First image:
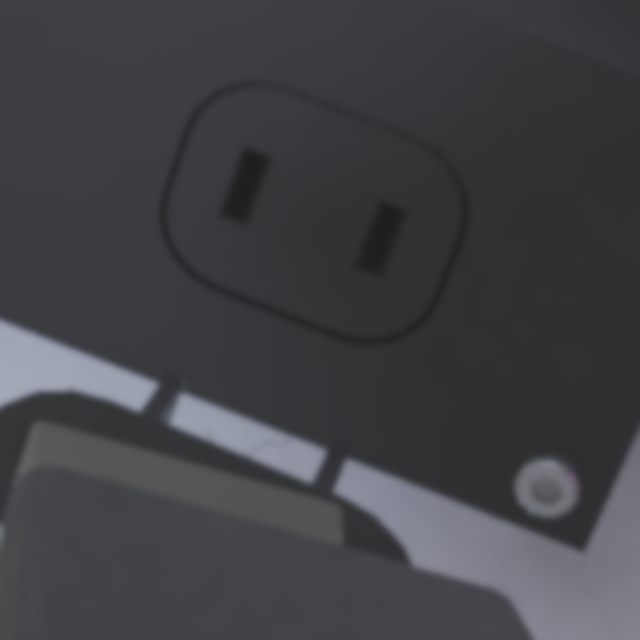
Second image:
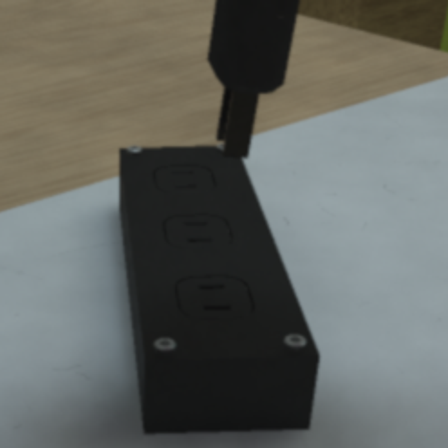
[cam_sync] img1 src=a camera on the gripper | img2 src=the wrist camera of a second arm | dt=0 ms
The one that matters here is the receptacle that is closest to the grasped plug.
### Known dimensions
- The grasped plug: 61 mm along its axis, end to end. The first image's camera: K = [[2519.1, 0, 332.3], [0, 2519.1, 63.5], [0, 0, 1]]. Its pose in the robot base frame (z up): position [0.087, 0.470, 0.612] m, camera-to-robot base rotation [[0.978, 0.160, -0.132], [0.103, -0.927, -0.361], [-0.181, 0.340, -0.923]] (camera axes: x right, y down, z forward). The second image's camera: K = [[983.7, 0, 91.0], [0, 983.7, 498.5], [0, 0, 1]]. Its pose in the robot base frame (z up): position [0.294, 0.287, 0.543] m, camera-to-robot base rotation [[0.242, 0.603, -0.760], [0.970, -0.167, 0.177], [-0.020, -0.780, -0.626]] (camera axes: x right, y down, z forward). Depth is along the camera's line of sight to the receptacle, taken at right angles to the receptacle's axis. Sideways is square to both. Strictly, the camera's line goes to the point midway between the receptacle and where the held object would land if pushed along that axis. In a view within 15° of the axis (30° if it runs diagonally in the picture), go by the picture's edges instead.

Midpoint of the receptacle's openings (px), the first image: (312, 215)
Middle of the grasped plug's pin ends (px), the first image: (246, 444)
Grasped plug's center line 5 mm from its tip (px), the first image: (231, 471)
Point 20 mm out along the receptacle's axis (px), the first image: (265, 313)
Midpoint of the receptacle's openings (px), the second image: (214, 296)
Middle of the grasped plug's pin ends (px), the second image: (231, 149)
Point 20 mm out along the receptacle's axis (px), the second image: (218, 228)
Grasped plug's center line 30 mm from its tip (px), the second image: (253, 18)
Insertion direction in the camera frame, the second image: [0.02, 0.78, 0.63]
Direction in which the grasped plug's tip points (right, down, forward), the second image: [-0.08, 0.80, 0.60]
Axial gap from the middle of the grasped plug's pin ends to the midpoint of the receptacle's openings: 42.2 mm
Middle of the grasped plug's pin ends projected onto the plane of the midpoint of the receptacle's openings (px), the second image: (220, 301)
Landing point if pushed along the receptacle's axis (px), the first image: (349, 212)
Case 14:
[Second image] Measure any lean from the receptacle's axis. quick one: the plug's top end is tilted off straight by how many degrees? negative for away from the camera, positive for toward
-3°
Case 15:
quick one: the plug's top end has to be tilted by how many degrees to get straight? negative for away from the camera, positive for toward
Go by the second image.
+3°
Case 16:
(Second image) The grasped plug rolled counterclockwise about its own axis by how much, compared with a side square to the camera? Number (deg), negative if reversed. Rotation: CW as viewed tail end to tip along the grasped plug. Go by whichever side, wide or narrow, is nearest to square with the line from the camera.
11
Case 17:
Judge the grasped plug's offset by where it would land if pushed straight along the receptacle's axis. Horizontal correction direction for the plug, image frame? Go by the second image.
left
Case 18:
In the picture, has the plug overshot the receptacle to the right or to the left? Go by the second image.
It has overshot to the right.
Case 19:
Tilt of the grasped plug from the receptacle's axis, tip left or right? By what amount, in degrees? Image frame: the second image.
Left, 6 degrees
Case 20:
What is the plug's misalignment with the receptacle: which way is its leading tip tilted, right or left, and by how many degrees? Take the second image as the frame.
Left, 6 degrees
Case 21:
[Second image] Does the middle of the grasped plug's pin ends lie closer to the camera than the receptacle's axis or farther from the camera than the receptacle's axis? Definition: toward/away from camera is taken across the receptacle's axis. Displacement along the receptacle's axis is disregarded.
Closer
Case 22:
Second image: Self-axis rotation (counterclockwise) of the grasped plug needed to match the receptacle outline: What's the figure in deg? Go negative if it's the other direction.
0
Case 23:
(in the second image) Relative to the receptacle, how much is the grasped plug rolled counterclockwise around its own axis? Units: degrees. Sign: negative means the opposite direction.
0
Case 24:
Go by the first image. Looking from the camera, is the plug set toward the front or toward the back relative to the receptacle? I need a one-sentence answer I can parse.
It is set toward the front.
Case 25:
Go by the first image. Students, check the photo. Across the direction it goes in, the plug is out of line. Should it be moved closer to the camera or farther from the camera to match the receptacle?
Farther
